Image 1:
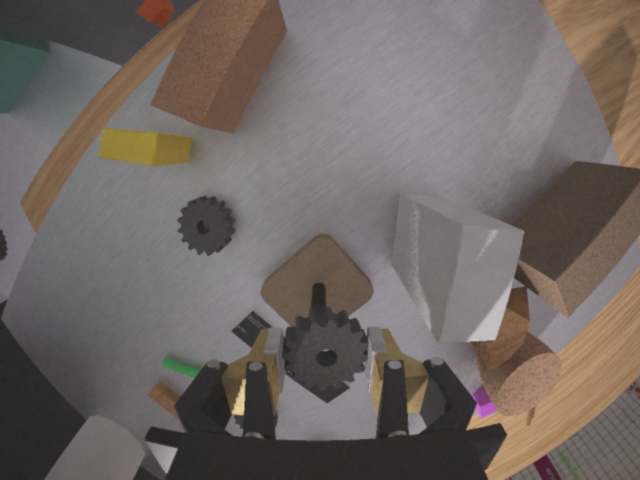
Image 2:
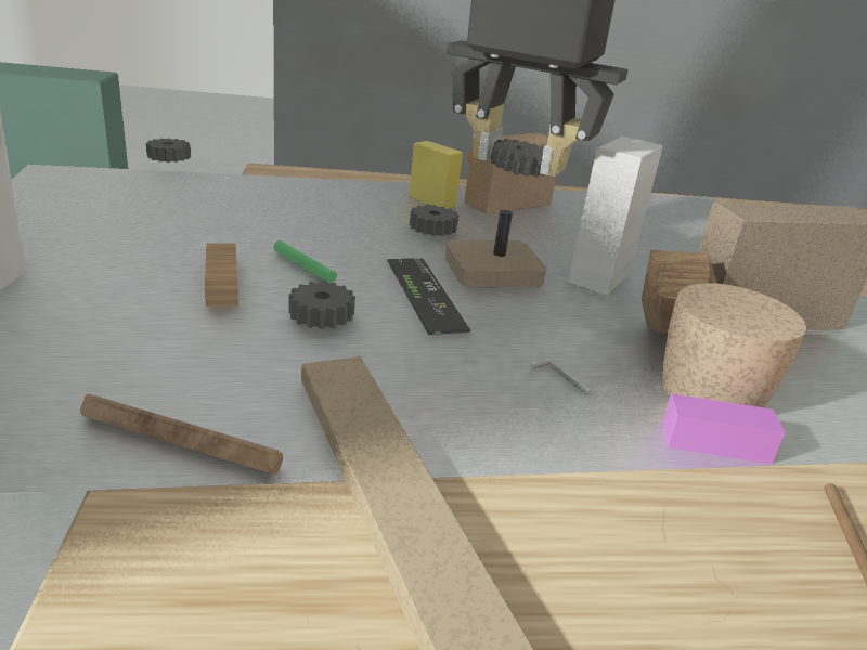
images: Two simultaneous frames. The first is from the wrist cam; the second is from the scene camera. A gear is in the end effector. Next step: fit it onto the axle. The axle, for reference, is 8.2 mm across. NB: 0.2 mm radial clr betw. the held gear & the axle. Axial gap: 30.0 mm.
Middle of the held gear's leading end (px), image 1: x=324, y=342
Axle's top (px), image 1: x=318, y=311
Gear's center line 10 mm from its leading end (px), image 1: x=326, y=356
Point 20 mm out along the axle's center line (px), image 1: x=317, y=332
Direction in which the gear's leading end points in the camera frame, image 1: [-0.08, -0.26, 0.96]
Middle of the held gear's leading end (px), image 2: x=518, y=166
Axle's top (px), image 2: x=506, y=212
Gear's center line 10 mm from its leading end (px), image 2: x=522, y=150
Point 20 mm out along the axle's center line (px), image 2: x=511, y=181
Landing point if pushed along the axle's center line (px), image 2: x=510, y=213
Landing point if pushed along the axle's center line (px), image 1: x=324, y=310
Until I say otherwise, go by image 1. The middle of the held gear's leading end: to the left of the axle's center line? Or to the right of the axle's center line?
Right
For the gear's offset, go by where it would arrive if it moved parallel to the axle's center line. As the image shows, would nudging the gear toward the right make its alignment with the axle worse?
Yes
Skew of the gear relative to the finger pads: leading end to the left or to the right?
Left
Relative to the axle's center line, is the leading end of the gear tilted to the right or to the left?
Left
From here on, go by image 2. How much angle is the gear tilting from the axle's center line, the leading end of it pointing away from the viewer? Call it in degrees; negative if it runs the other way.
2
